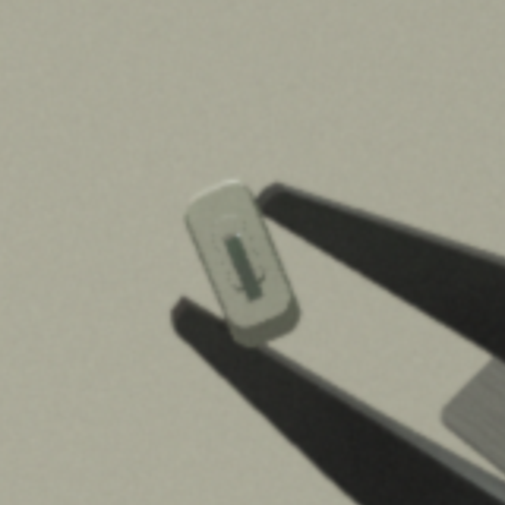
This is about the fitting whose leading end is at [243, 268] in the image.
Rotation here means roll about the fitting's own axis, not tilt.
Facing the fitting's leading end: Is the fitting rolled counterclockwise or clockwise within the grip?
clockwise
